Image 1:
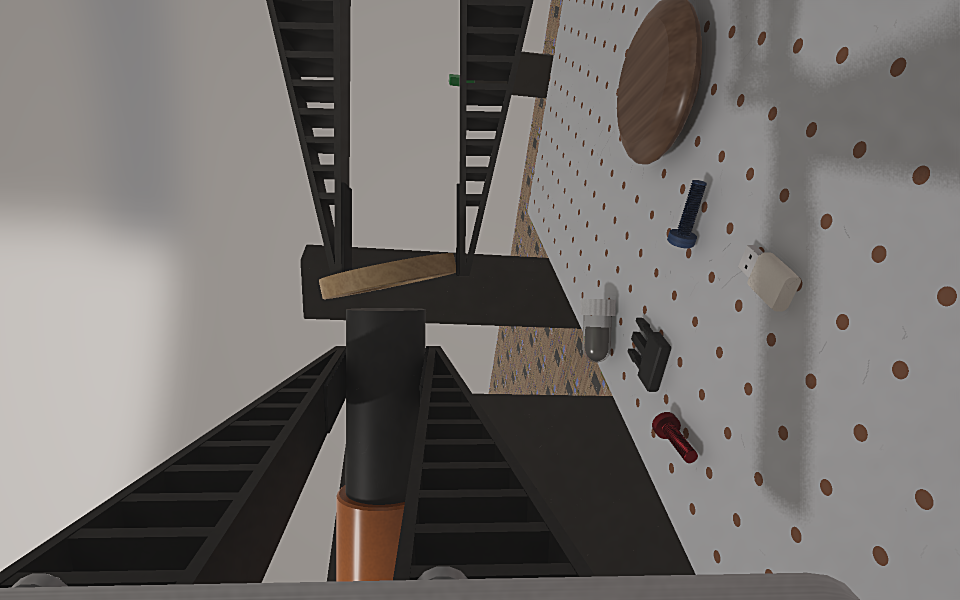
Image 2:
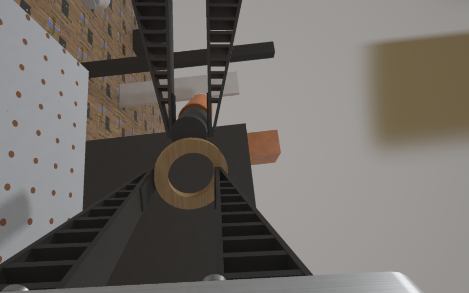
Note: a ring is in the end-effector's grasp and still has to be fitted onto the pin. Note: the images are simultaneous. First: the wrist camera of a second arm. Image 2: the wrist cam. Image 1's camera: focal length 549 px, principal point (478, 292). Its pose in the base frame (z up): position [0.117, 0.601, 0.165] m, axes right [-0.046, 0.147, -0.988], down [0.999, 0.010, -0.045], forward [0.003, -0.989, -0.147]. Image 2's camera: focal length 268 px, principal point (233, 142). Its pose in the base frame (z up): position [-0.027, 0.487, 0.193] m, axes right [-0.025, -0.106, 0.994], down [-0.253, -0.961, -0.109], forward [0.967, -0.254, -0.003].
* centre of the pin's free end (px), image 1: (386, 309)
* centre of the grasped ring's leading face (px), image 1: (391, 285)
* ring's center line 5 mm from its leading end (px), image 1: (387, 269)
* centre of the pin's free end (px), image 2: (188, 134)
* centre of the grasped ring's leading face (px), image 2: (191, 172)
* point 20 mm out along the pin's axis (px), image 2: (184, 142)
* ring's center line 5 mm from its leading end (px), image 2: (192, 175)
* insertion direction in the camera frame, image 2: [-0.07, -0.25, 0.97]
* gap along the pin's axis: 0.0062 m
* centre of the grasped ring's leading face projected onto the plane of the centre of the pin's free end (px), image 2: (192, 168)
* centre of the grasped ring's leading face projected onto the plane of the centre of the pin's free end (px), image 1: (391, 306)
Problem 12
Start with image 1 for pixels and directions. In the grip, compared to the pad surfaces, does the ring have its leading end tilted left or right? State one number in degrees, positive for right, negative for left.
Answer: 12
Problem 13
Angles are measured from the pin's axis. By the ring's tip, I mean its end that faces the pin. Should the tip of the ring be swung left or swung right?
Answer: It should be swung left.
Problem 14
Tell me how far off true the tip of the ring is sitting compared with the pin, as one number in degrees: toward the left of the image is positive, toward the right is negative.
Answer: -12°
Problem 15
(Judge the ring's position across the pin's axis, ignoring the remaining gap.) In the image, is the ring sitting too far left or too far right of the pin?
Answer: Right
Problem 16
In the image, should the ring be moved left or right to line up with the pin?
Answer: Left
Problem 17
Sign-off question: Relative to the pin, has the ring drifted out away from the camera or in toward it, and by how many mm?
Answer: Out away from the camera, 20.6 mm
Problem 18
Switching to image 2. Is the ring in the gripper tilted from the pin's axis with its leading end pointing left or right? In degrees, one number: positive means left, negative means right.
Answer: 11
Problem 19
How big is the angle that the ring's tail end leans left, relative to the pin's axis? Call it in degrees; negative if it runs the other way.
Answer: -11
